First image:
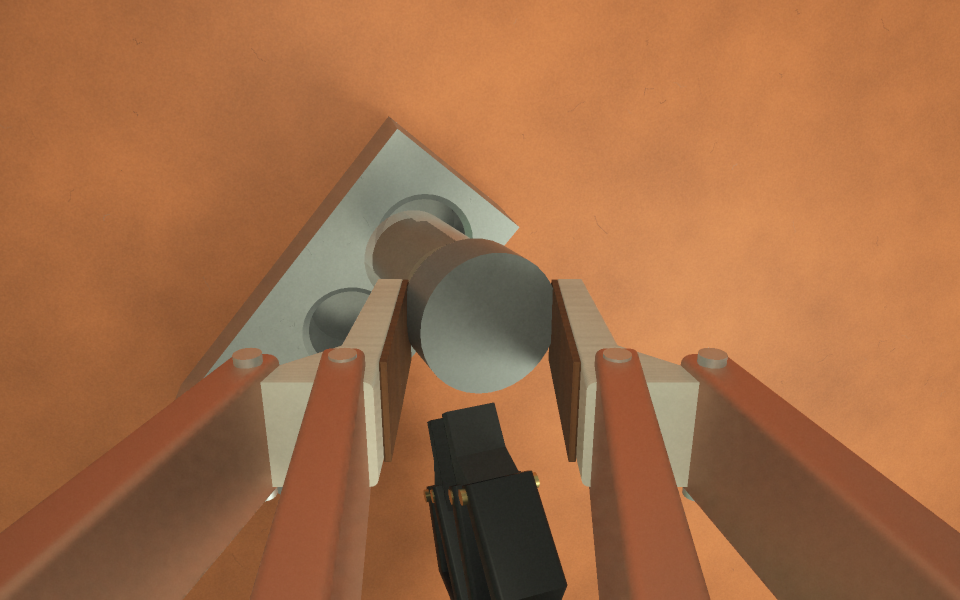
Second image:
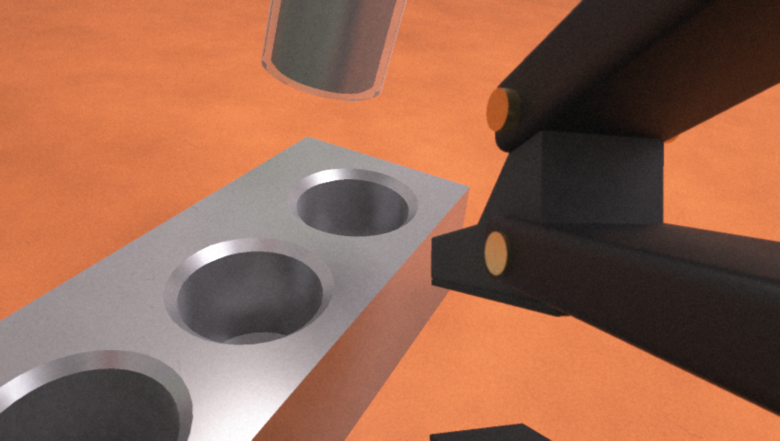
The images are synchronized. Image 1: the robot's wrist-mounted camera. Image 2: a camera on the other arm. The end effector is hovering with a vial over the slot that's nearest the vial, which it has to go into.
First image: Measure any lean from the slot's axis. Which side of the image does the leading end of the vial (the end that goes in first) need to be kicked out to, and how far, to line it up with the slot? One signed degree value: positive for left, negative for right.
-11°
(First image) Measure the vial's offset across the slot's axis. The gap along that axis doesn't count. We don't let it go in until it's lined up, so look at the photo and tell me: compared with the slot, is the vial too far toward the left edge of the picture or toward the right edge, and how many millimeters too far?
Toward the left edge, 5 mm
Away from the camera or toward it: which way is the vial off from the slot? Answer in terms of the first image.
toward
